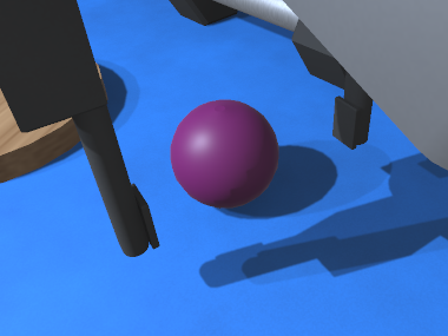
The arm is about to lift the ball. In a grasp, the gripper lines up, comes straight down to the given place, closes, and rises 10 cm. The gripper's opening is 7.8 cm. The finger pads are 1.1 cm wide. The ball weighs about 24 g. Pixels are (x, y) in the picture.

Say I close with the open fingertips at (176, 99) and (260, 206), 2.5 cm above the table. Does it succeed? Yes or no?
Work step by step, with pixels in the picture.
Way in: clear.
The fingers overlap it by 1.7 cm from their tips.
Width at the pads: 4.1 cm
Once gripped, the pads press on it about 10° from head-on.
Weight: about 24 g
Center of mass: (225, 153), 0.4 cm horizontally from the middle of where it's gripped
The pads can hold that.
Answer: Yes
